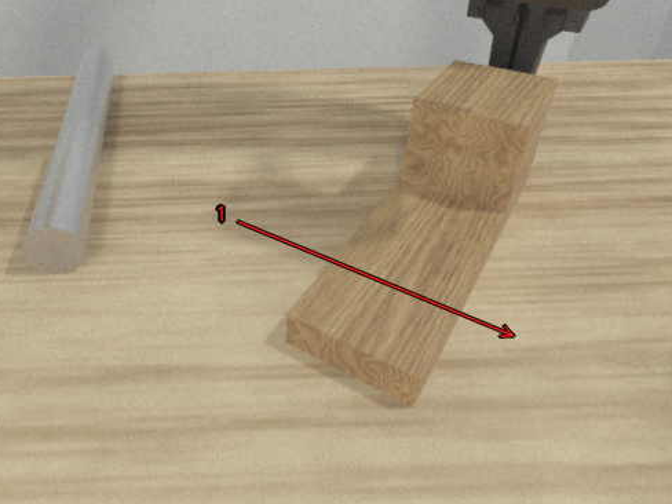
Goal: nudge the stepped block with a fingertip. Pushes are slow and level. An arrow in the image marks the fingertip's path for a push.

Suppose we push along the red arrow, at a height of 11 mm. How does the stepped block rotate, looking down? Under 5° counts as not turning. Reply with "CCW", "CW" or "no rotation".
CCW
